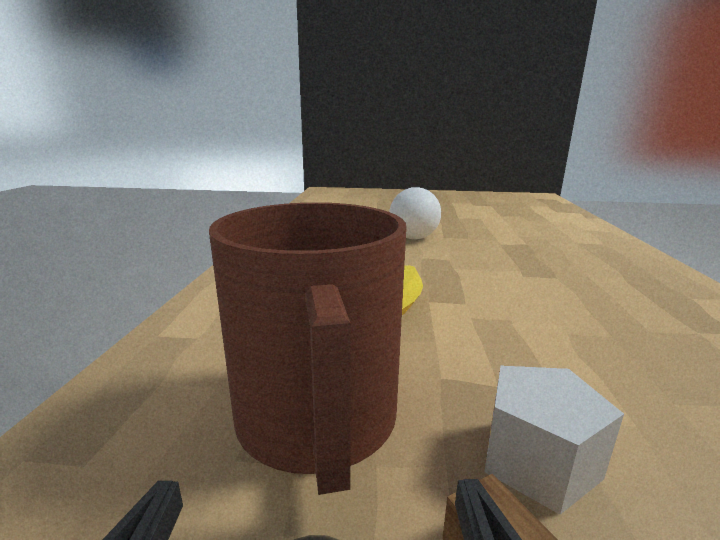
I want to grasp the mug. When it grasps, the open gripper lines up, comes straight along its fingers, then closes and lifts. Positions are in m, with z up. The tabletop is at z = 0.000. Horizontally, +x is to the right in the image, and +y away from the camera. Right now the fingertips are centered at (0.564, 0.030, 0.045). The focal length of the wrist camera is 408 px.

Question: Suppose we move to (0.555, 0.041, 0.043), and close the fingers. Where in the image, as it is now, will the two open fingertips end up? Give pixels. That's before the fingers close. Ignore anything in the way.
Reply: (168, 468) and (421, 467)

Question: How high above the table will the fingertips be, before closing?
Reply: 0.043 m

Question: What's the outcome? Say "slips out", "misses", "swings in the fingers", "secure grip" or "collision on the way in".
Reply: misses
